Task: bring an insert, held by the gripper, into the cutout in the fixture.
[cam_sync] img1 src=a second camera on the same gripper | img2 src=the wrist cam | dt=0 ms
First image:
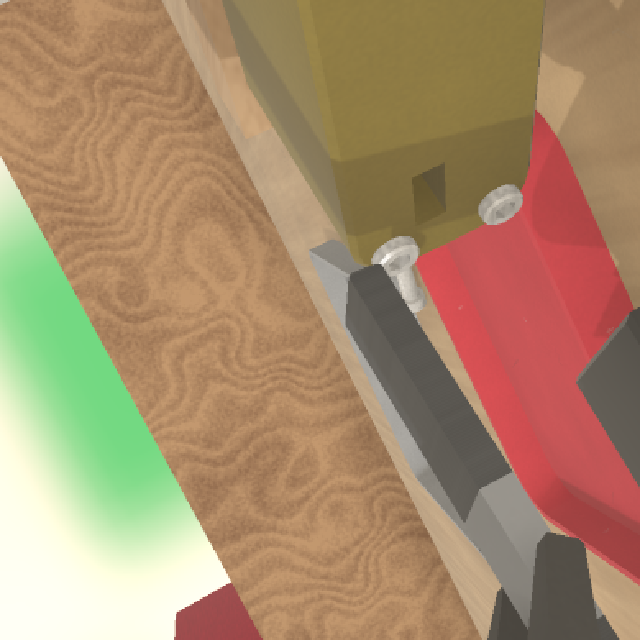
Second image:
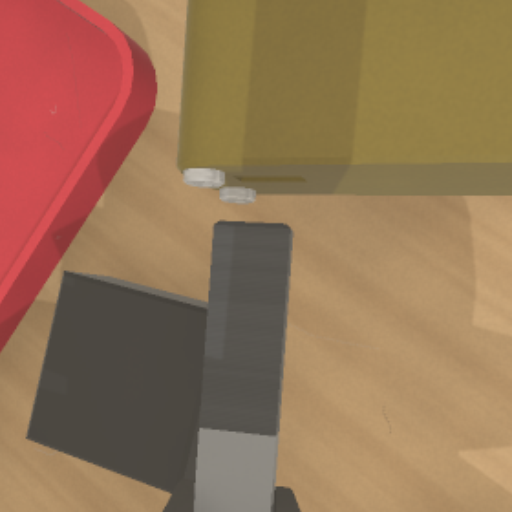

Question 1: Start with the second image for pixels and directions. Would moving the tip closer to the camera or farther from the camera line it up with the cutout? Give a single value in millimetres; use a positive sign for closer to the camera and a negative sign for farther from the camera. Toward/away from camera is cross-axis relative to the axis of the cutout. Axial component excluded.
-14

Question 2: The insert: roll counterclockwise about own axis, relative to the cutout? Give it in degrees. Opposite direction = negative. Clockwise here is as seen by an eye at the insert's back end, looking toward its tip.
-9

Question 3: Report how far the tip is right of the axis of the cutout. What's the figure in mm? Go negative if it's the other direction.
-2

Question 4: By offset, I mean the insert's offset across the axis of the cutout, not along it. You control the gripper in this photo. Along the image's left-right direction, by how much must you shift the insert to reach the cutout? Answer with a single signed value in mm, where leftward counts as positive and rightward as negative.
-2 mm
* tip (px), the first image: [359, 290]
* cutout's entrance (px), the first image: [429, 195]
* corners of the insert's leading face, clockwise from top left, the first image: [350, 273], [372, 264], [367, 306], [347, 315]
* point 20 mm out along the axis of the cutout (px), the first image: [511, 317]
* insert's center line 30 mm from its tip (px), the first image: [493, 507]
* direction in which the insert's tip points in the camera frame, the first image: [-0.52, -0.77, 0.37]
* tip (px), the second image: [254, 223]
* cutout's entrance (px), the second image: [270, 179]
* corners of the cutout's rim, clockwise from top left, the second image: [232, 176], [300, 176], [307, 181], [241, 181]
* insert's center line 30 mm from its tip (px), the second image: [239, 437]
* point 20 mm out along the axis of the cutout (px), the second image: [262, 303]
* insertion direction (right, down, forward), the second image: [0.07, -1.00, 0.02]
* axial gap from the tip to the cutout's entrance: 9 mm
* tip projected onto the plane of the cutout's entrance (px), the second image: [258, 159]
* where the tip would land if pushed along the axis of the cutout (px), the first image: [325, 234]

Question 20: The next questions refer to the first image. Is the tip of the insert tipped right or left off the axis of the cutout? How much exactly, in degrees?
0 deg
